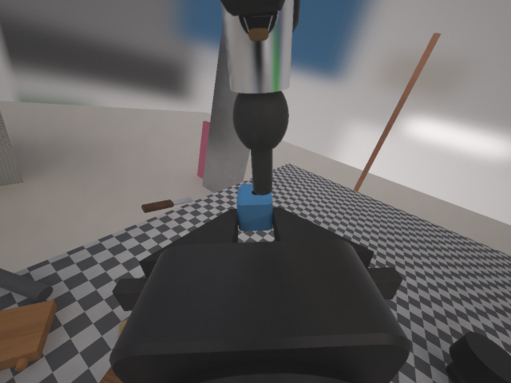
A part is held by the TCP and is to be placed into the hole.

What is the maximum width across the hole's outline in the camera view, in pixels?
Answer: 11 px
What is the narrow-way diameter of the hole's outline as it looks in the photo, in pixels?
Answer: 6 px
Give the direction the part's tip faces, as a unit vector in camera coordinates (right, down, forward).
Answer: [0.04, 0.81, 0.59]
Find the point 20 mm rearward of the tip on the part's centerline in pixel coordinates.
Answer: (260, 120)
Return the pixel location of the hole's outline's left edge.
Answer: (251, 192)
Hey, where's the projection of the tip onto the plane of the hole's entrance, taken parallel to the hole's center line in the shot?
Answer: (263, 255)
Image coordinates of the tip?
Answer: (262, 189)
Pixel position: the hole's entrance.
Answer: (257, 192)
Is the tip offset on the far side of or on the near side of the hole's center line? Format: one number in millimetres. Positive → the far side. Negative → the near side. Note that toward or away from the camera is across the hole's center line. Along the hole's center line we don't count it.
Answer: -47.0
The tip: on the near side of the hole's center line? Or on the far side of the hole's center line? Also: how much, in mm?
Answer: Near side, 47.0 mm
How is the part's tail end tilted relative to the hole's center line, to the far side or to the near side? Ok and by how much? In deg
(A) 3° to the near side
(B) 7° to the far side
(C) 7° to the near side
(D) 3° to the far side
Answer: C
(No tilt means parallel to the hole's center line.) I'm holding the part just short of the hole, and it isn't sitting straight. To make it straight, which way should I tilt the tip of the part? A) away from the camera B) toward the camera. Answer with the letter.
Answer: B
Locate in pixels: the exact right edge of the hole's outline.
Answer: (263, 192)
